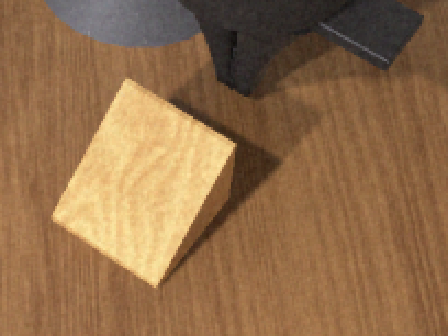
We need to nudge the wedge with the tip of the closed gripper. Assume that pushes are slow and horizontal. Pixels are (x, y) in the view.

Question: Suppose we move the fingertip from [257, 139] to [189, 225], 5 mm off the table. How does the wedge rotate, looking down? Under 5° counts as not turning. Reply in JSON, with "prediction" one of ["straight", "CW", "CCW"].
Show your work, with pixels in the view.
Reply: In the view, it goes mostly down.
The center of mass is at [152, 178]. Projected to the push's height, it's at [151, 189].
The push's line passes right of the center of mass.
Pushing down, right of the center of mass, turns it clockwise.
Answer: {"prediction": "CW"}
